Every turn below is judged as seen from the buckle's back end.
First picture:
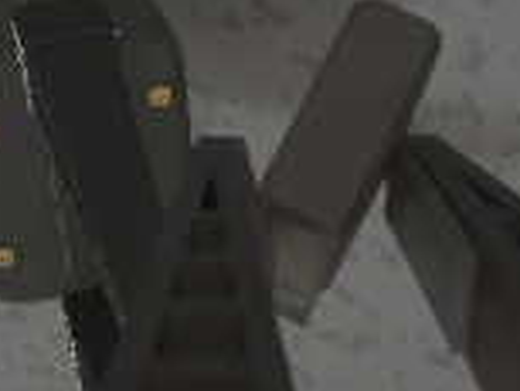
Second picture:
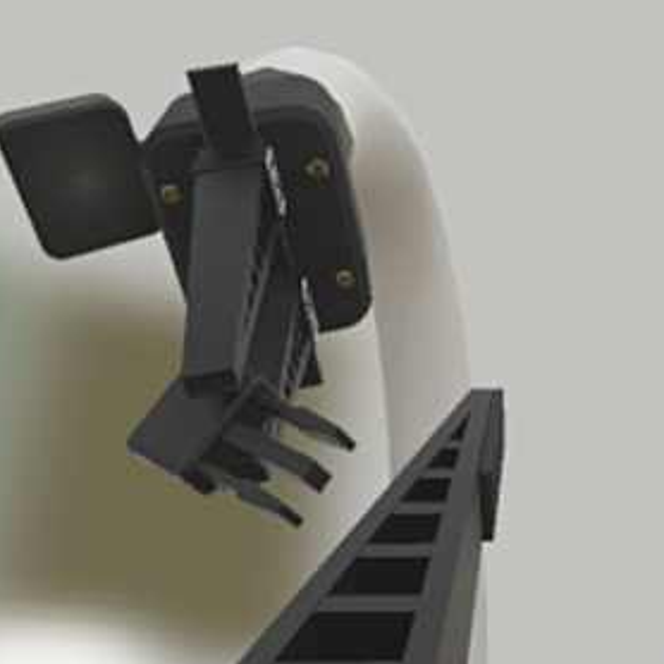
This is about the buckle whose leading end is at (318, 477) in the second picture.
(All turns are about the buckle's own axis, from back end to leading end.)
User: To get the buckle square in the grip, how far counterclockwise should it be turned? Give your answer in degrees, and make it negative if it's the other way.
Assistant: 28
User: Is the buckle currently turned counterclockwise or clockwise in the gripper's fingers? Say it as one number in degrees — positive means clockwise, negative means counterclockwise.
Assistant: 28
